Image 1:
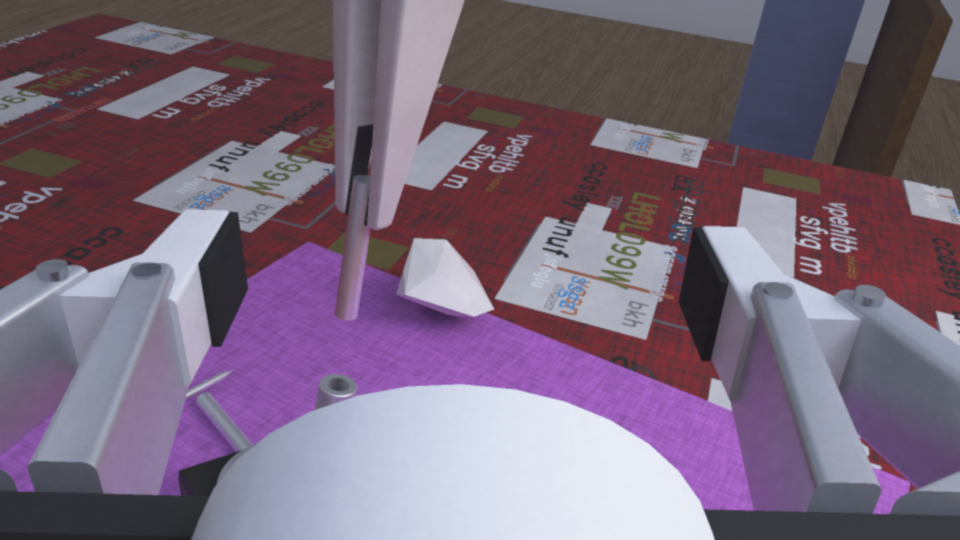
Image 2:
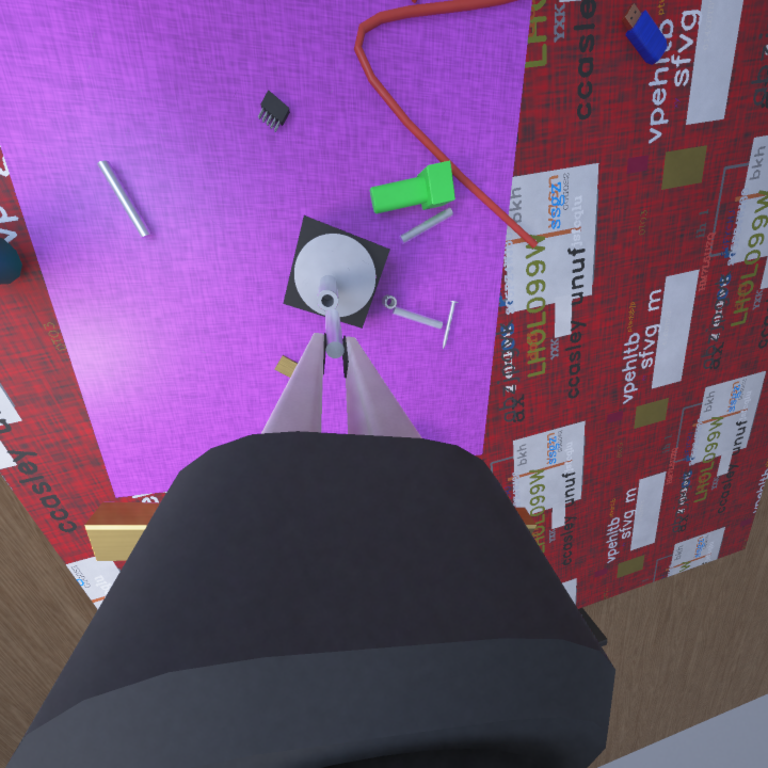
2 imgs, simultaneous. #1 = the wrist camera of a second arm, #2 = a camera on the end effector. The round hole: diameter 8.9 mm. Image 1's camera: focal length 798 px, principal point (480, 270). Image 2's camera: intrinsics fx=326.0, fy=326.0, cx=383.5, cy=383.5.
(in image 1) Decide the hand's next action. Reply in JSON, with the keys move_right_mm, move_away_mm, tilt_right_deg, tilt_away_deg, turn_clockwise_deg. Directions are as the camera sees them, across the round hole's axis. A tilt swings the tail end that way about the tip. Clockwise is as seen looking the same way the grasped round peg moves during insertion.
{"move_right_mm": 1.7, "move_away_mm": -3.0, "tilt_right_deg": 1, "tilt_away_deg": -1, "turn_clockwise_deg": 0}
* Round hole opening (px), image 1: (338, 384)
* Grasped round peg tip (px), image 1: (345, 314)
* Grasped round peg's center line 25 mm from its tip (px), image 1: (354, 256)
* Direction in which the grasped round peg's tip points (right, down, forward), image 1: [-0.20, 0.89, 0.42]
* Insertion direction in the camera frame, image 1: [-0.22, 0.88, 0.42]
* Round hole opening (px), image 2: (327, 300)
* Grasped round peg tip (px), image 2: (332, 315)
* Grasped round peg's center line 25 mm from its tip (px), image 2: (333, 329)
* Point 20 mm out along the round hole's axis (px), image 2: (327, 308)
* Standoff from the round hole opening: 30 mm
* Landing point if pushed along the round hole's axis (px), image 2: (332, 303)
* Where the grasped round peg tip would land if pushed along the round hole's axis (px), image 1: (334, 379)

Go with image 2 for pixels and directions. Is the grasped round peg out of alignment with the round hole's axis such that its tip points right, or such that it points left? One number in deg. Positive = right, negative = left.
-1.2
